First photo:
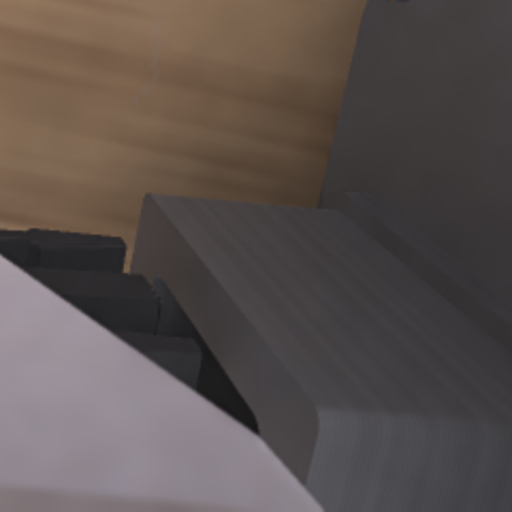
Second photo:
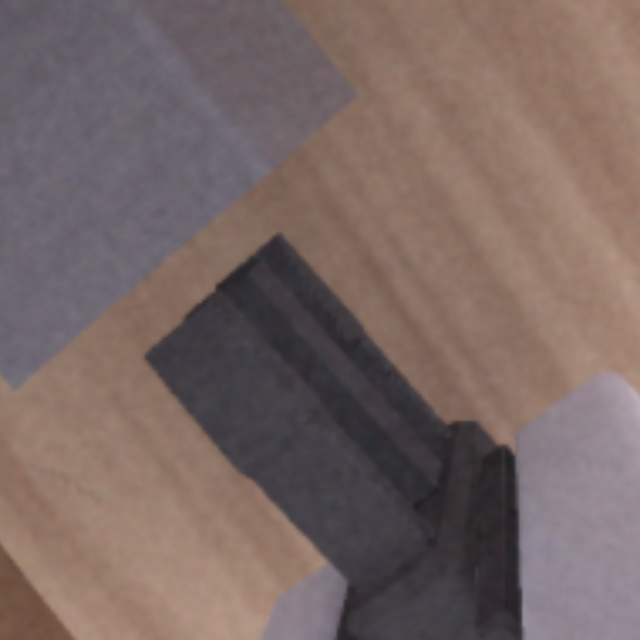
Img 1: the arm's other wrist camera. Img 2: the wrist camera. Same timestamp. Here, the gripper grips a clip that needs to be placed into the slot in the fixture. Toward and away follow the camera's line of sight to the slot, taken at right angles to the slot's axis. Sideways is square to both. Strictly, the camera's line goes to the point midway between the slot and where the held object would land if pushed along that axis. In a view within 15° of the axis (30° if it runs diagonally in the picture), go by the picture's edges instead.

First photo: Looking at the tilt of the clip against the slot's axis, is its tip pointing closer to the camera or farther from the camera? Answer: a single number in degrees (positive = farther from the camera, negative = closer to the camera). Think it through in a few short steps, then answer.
If it were straight, the clip would be seen about 68° from end-on
It's seen about 67° from end-on
Its rear end leans 68 - 67 = 1° closer to the camera, so its tip points farther from the camera
Final answer: 1
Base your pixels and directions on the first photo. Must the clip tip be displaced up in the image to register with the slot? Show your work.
Tip at (150, 317), slot at (194, 374)
Gap along the axis ≈ 3.7 mm
Pushed straight in, it lands at (191, 321)
Its miss has a component of 53.3 px up in the image
Scale that way ≈ 12.33 px/mm
Offset = 53.3 / 12.33 = 4.3 mm
Final answer: No
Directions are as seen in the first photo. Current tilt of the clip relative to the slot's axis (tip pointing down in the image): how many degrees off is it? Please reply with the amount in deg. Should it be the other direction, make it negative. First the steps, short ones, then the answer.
Tip at (150, 317)
10 mm back along its center line: (41, 311)
If it were straight, that would be at (40, 308)
The difference has a component of 2.9 px down in the image
At about 12.12 px/mm, that's 2.9 / 12.12 = 0.2 mm
Its rear end leans asin(0.2 / 10) = 1° that way, so its tip points up in the image
Final answer: -1
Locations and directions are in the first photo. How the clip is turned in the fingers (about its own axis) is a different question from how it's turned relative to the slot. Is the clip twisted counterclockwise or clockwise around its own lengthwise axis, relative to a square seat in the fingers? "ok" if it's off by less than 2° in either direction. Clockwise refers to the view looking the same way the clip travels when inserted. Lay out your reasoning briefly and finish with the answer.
Across its tip, its midline runs from (145, 347) to (156, 287)
Square in the fingers, that would run from (145, 347) to (156, 287)
So it's rolled about 0°
Final answer: ok
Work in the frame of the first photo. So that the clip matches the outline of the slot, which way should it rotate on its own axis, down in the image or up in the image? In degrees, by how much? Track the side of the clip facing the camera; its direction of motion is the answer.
1° down
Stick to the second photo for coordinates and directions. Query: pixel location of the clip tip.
(217, 288)
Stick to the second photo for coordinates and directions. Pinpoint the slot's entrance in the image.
(212, 217)
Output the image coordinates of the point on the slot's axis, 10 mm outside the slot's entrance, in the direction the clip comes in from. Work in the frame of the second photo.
(316, 340)
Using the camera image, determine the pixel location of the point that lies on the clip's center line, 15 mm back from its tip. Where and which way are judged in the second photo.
(367, 459)
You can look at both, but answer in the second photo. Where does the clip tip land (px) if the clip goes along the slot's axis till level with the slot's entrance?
(180, 244)
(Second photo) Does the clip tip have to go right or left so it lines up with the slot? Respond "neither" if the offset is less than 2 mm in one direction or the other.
Right
